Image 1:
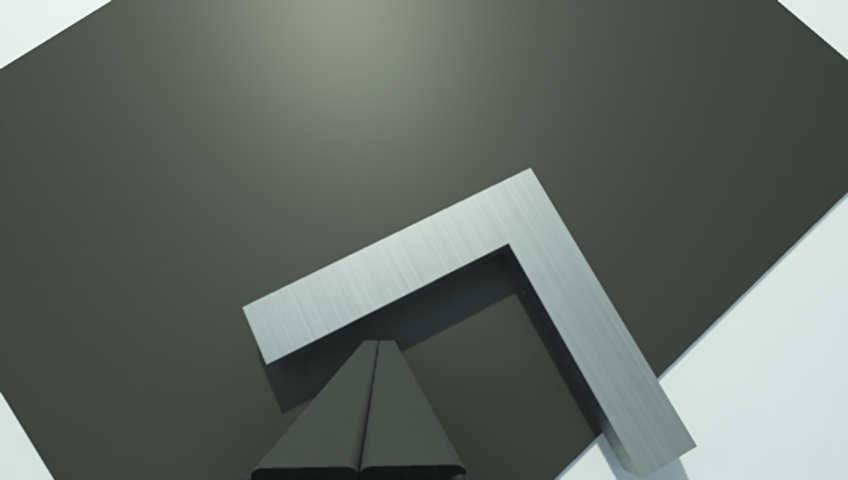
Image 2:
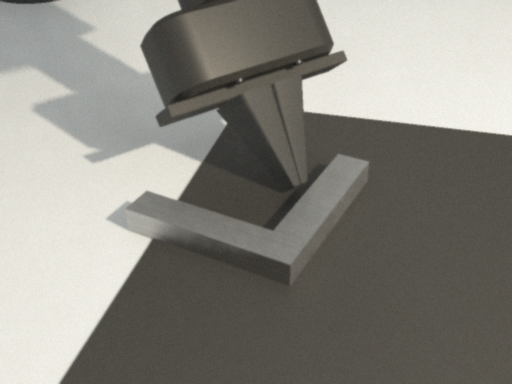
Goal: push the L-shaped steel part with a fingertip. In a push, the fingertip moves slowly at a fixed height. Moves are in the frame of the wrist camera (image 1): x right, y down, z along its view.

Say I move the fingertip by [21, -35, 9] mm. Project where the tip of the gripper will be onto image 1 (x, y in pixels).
[456, 228]

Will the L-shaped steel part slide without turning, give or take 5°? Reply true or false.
false

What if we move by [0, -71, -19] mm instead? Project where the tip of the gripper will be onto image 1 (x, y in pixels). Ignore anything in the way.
[372, 72]
